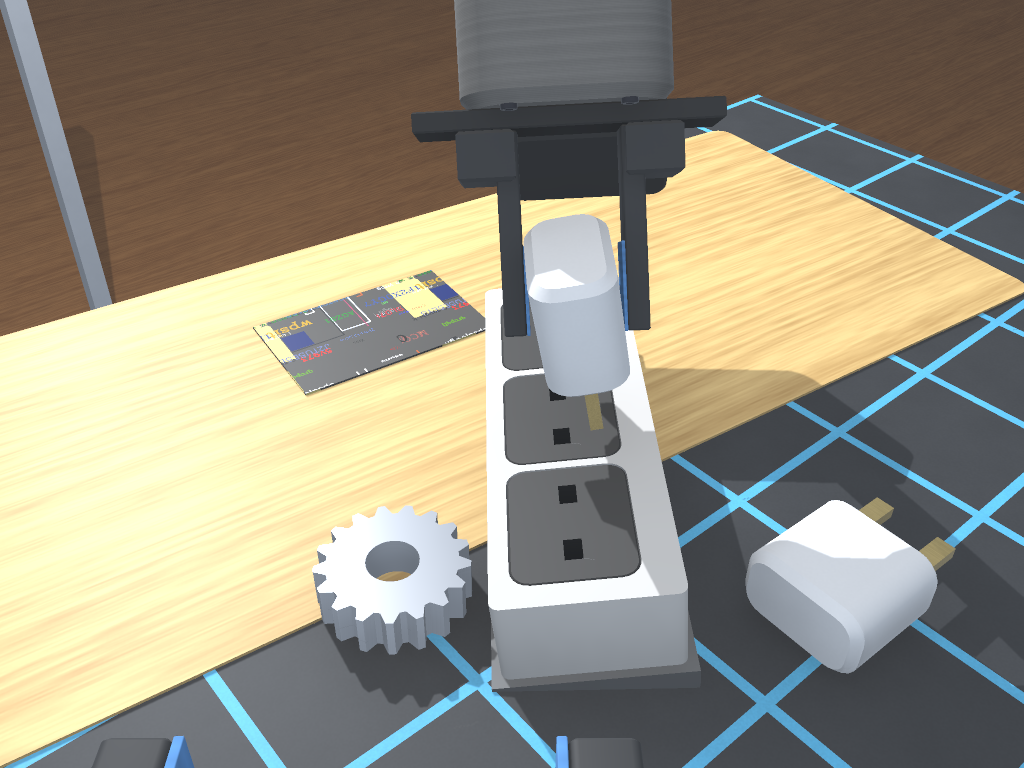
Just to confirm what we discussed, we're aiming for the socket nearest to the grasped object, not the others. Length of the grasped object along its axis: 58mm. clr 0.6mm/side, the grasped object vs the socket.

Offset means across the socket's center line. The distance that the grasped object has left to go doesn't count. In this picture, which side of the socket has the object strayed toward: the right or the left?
It has strayed toward the right.
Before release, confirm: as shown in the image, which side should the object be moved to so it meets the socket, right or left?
Left
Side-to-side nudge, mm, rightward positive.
-11.1 mm
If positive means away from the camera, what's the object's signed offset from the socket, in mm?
-2.5 mm
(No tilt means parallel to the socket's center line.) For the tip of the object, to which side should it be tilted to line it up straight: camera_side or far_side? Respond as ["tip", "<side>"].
["tip", "camera_side"]
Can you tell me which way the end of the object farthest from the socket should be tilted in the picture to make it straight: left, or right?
Right
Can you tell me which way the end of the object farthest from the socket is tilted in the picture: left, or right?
Left
